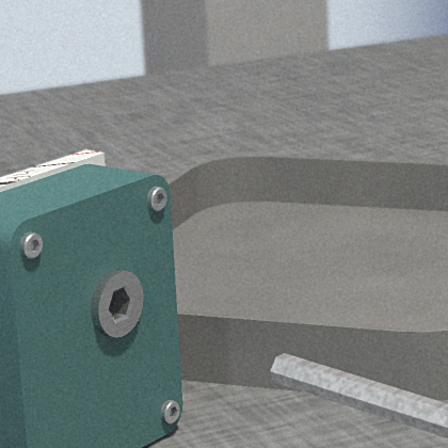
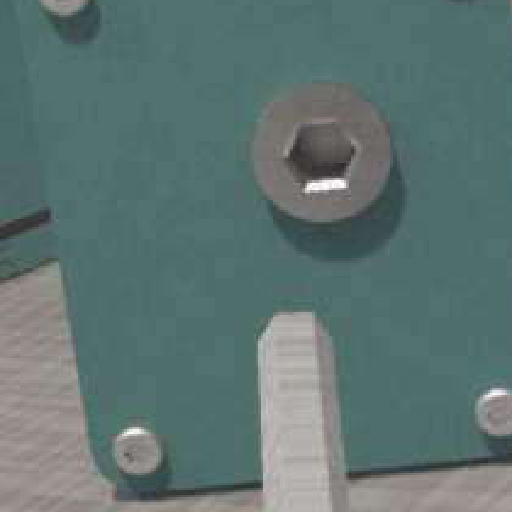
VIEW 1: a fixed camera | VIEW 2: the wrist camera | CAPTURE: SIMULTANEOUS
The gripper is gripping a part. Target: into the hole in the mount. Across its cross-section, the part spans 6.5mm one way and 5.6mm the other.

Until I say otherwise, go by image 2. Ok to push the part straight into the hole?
Not yet. Swing the part's back end 5.5° left and 4.9° closer to the camera, pivoting on its tip. Turn it 6.1° counterclockwise, as seen from its back end. Move the part 5.8 mm closer to the camera. Then push it straight in.
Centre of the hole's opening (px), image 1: (121, 304)
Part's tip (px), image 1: (277, 367)
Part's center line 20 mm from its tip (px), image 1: (360, 393)
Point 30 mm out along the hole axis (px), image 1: (227, 327)
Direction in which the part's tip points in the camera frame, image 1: [-0.83, -0.21, 0.51]
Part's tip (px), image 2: (294, 340)
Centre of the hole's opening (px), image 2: (321, 154)
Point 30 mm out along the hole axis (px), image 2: (308, 233)
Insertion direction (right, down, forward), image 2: [-0.02, -0.30, 0.95]
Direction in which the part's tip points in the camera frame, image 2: [-0.10, -0.40, 0.91]
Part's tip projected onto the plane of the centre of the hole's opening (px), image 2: (316, 206)
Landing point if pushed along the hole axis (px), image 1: (119, 330)
